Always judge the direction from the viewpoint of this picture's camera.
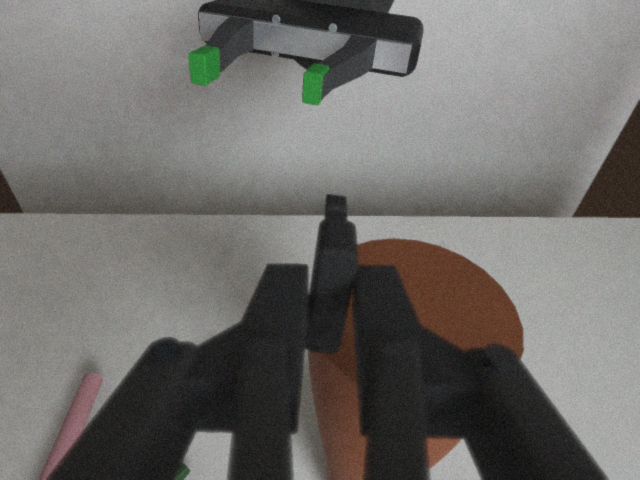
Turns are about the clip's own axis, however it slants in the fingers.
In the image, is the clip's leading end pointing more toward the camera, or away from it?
Away
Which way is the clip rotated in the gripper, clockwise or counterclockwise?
Clockwise
